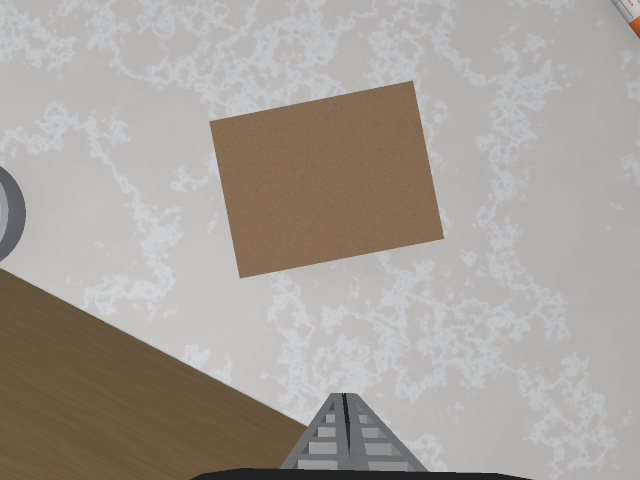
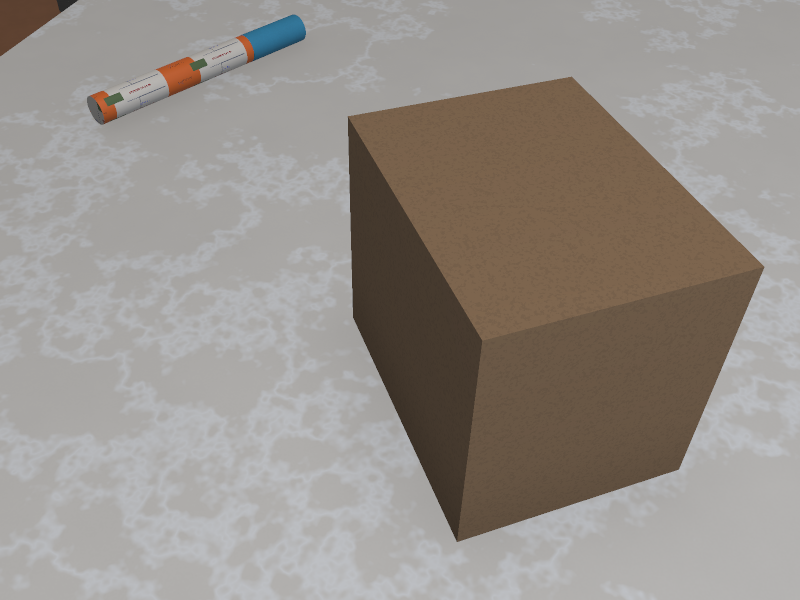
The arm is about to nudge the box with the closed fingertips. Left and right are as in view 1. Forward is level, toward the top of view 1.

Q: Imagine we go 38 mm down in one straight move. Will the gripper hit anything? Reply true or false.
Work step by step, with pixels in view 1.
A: Path of the gripper's tip: (343, 409) to (340, 377)
Height above the table: 147 mm to 110 mm
Nothing is in the way.
Answer: false
